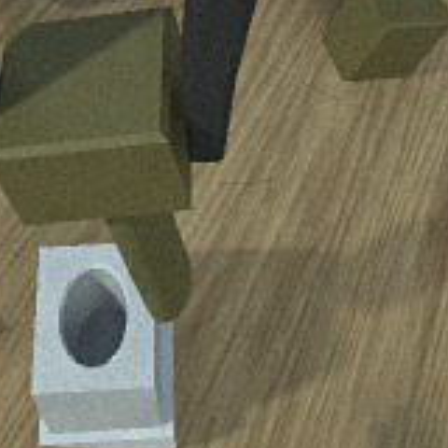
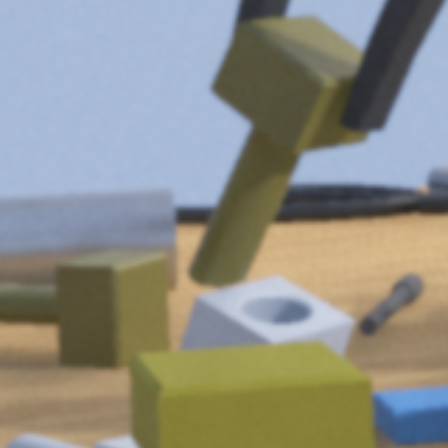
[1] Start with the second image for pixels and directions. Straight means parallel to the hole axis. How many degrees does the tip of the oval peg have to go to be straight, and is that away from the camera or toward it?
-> 5°, toward the camera
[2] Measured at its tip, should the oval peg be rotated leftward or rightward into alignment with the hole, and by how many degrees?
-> Rightward, 6°
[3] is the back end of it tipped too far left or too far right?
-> right
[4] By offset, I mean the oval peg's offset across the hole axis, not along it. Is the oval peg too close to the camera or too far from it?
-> Too far
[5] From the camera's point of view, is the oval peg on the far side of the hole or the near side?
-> The far side
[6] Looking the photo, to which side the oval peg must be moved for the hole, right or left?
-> Right
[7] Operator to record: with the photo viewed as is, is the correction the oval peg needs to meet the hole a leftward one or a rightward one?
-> Rightward
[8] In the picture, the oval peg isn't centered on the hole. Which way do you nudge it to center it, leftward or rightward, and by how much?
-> Rightward, 14 mm
